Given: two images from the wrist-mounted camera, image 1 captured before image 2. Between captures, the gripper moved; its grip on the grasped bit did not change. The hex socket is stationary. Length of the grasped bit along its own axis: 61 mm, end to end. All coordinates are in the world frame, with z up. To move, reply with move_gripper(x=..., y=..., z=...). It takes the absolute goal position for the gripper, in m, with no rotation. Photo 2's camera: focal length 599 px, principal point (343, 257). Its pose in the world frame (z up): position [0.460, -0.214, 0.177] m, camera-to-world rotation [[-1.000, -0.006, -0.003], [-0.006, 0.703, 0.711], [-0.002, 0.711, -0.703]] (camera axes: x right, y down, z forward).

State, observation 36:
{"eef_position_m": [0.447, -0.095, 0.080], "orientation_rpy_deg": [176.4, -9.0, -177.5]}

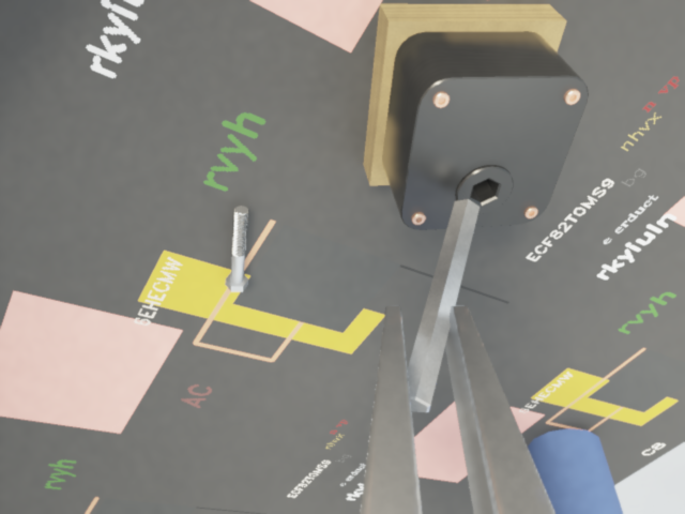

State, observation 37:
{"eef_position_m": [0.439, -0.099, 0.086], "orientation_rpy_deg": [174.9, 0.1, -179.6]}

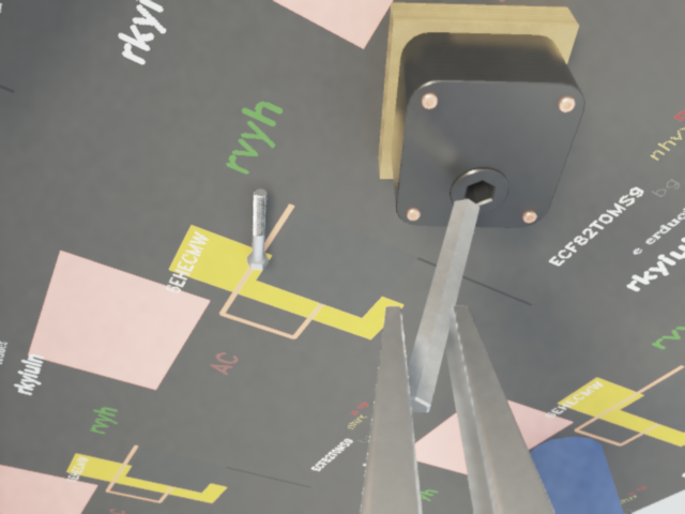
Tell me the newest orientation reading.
[174.9, 0.1, -179.6]
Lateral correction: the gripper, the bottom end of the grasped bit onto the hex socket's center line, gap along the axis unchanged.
move_gripper(x=0.434, y=-0.098, z=0.086)
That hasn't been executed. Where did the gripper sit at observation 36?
[0.447, -0.095, 0.080]
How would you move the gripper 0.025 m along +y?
move_gripper(x=0.439, y=-0.074, z=0.086)
